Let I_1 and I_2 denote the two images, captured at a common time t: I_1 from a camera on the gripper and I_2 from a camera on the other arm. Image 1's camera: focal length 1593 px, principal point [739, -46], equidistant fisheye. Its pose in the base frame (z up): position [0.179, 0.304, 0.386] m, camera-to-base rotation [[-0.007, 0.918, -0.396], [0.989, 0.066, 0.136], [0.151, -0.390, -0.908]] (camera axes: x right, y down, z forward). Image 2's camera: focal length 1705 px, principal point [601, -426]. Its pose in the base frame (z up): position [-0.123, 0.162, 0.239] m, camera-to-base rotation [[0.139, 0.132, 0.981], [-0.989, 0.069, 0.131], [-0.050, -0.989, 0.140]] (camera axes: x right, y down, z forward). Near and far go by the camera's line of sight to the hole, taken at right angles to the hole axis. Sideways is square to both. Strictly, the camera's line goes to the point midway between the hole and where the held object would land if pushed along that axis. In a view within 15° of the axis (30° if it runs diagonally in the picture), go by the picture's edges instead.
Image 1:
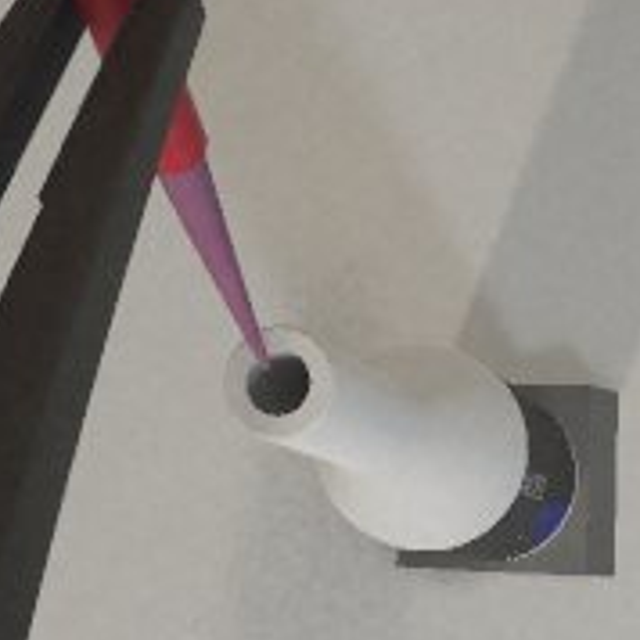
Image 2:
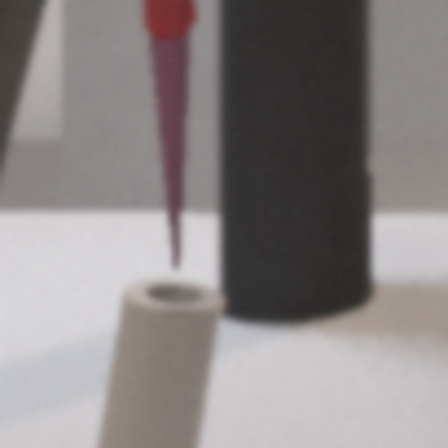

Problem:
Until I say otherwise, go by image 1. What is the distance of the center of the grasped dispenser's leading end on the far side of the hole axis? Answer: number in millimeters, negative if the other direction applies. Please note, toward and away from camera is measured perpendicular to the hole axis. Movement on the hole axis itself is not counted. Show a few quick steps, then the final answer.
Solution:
Image 1: tip at [266, 366], hole at [277, 382]
Image 2: tip at [176, 267], hole at [173, 293]
Let g be the gap along the axis, d the offset away from image 1's camera, and s the offset downward in image 1
s ≈ -1.3 mm
In image 1 it looks 2.3 mm out along the axis: 0.35 g + 0.94 d + 0.01 s = 2.3
In image 2 it looks 3.8 mm out along the axis: 0.95 g - 0.19 d + 0.23 s = 3.8
Solving: g = 4.5 mm, d = 0.8 mm
=> +0.8
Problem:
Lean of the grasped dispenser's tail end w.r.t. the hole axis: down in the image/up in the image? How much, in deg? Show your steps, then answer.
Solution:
Tip at [266, 366]
50 mm back along its center line: [161, 115]
If it were straight, that would be at [114, 290]
The difference has a component of 181.3 px up in the image
At about 9.14 px/mm, that's 181.3 / 9.14 = 19.8 mm
Its tail end leans asin(19.8 / 50) = 23° that way, so its tip points down in the image
=> up, 23 degrees
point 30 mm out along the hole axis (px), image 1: [198, 345]
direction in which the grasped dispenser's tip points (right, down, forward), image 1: [0.02, 0.74, 0.67]
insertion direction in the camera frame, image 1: [0.04, 0.40, 0.92]
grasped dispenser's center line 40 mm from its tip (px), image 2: [170, 49]
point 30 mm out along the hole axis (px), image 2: [205, 101]
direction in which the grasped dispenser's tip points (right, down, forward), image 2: [-0.05, 0.95, 0.30]
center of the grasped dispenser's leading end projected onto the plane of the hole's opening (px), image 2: [171, 296]
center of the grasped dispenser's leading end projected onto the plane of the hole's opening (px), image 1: [276, 371]
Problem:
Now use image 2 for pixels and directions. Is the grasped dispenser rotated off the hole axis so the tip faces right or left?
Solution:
right
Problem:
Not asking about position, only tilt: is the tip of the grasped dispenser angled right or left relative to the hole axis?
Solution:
right
